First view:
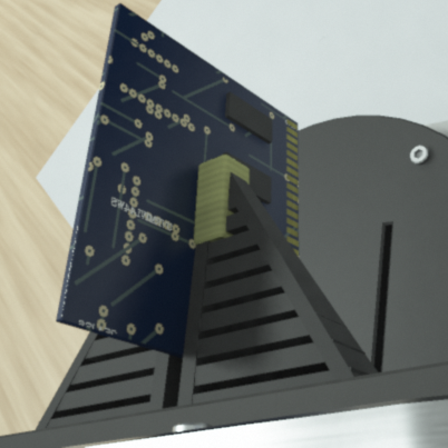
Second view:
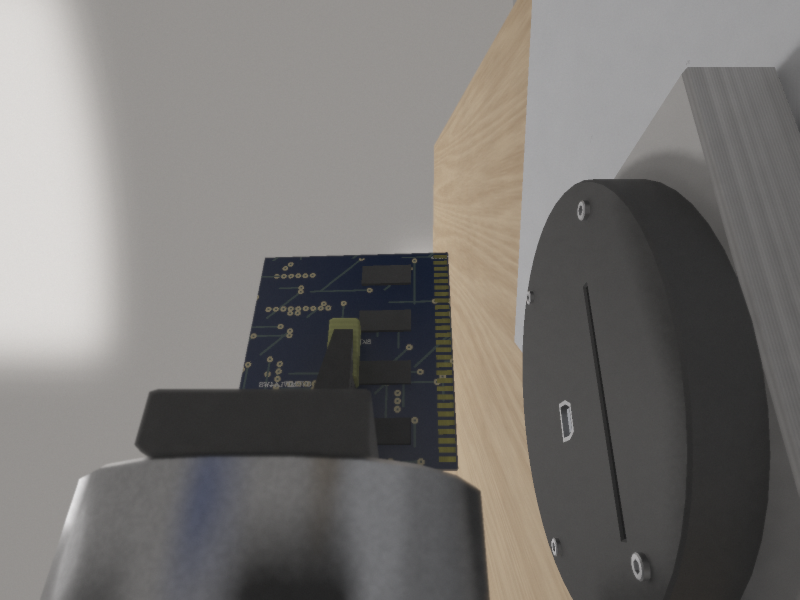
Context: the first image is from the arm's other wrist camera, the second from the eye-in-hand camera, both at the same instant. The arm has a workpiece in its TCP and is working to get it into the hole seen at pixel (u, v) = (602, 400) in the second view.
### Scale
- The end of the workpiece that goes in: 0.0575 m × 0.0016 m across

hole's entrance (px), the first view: (378,344)
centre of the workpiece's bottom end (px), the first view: (296,242)
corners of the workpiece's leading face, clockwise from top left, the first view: (293,129), (298,126), (300,384), (293,385)
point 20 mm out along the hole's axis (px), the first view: (330,323)
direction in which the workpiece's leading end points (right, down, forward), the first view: [0.65, 0.42, 0.63]
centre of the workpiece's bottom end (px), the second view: (452,348)
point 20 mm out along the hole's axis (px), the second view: (515,400)
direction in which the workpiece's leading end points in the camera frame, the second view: [1.00, -0.02, -0.06]
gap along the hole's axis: 34.0 mm
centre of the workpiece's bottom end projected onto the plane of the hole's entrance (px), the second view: (593,348)
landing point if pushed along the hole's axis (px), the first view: (380,289)

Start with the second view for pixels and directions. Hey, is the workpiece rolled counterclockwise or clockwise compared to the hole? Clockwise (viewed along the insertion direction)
counterclockwise

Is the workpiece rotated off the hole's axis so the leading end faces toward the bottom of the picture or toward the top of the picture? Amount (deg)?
up, 1°

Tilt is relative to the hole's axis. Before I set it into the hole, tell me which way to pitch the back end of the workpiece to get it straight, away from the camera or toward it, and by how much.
Toward the camera by 4°

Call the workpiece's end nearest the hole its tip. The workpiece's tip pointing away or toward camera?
toward

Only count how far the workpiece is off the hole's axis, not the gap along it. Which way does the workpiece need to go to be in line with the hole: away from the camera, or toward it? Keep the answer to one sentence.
It needs to go toward the camera.

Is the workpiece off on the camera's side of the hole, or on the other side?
the other side
